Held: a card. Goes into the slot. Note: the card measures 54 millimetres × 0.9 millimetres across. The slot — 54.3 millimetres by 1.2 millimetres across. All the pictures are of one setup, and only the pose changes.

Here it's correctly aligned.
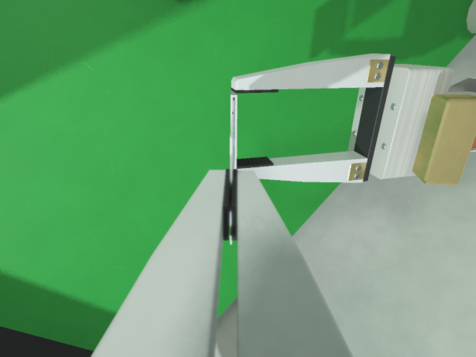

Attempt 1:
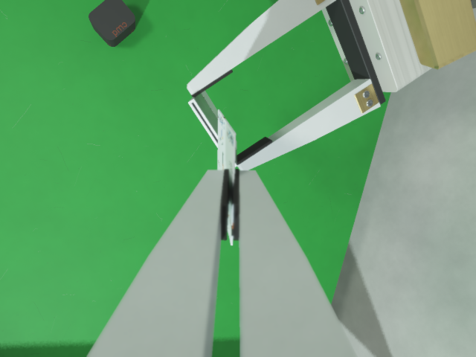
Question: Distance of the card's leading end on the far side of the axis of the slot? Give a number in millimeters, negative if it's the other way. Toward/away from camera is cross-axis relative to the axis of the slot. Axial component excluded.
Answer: 6.7
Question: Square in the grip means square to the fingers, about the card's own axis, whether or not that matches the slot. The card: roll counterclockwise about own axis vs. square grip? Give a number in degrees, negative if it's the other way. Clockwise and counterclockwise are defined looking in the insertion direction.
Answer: -1
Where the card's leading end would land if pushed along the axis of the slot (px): (218, 146)
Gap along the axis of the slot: 2.5 mm

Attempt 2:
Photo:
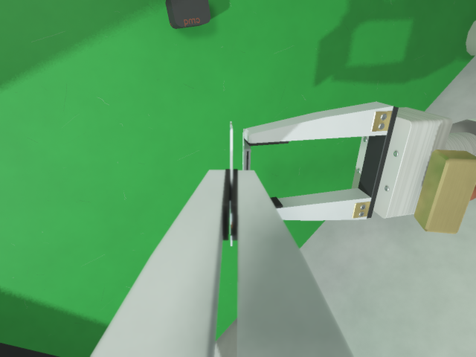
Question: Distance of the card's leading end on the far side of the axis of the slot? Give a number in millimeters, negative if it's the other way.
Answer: -25.4
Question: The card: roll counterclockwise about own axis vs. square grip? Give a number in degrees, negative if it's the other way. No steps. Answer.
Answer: 0
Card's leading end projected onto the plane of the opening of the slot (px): (231, 153)
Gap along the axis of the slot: 9.4 mm

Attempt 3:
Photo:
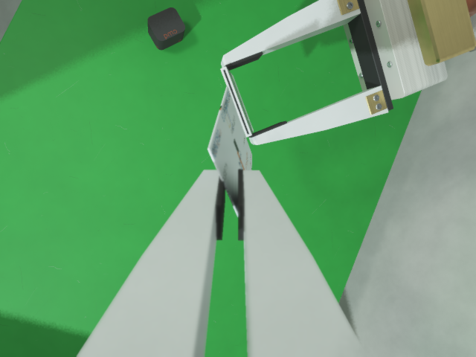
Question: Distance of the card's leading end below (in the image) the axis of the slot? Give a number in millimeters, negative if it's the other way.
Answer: 14.9
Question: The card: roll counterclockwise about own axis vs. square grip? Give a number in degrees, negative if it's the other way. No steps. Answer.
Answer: 19
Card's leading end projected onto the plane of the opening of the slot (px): (243, 121)
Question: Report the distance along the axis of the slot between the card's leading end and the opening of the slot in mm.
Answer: Hard to tell from nearly end-on: roughly 16 to 41 mm. A look from the side would settle it.

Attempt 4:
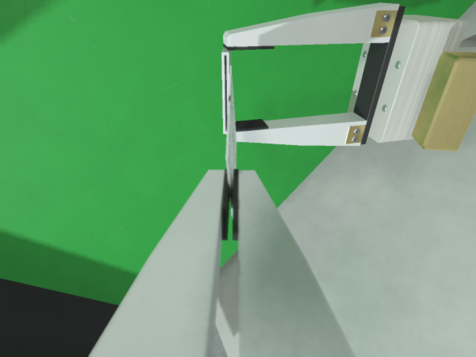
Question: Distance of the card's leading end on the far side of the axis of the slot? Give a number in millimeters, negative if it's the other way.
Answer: 0.6
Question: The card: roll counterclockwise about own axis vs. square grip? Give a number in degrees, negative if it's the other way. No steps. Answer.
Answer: 4
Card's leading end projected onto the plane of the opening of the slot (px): (233, 97)
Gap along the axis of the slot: 15.1 mm
